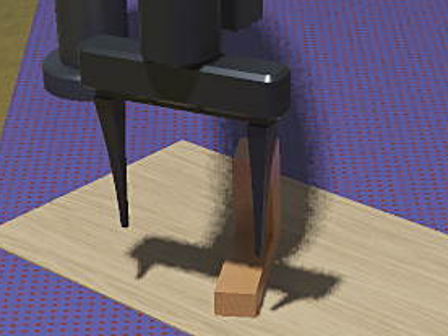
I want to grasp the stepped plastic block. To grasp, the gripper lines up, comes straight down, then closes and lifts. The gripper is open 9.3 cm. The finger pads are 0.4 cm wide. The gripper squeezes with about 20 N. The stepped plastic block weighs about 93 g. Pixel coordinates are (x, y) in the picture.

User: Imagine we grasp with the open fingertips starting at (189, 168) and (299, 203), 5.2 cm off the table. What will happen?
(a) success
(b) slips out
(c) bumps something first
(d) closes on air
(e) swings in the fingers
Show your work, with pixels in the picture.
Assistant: Way in: clear.
The fingers overlap it by 1.9 cm from their tips.
They meet a corner or a slope.
That's too steep for friction to hold.
Answer: b
